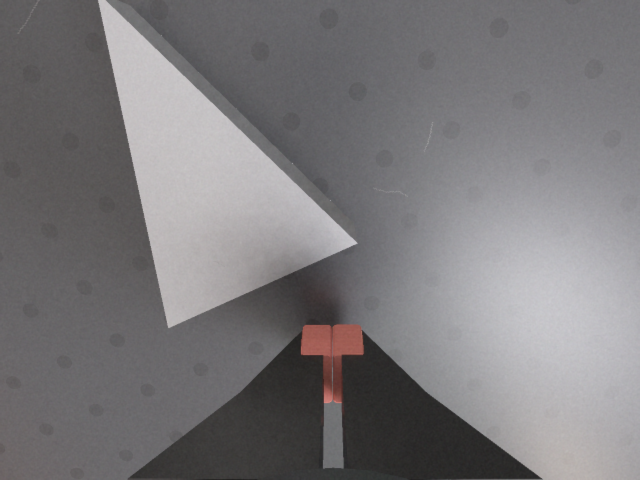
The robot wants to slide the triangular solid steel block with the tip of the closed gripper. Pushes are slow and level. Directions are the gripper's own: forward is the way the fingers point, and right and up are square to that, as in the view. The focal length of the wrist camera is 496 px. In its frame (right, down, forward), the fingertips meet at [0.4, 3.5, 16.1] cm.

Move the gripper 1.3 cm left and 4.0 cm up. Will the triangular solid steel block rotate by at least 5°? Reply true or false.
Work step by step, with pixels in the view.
The push goes from [332, 347] to [288, 227].
In the view, it goes mostly up.
The center of mass is at [219, 191].
The push's line passes right of the center of mass.
Pushing up, right of the center of mass, turns it counterclockwise.
Answer: true
